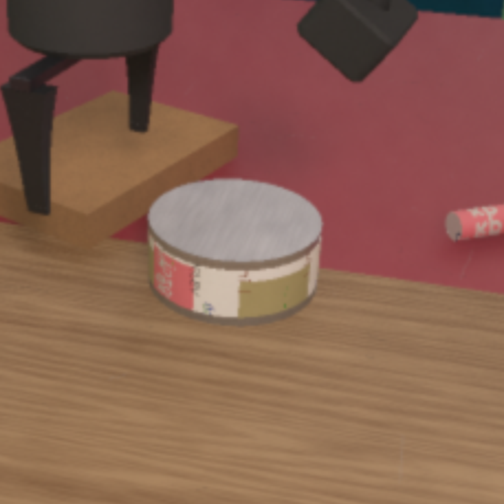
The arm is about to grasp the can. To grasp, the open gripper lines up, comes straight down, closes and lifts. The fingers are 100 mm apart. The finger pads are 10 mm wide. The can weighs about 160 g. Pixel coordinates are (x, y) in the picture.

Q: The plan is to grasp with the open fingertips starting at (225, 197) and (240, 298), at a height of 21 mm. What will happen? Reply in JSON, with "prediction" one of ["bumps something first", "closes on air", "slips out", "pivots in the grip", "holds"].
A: {"prediction": "holds"}
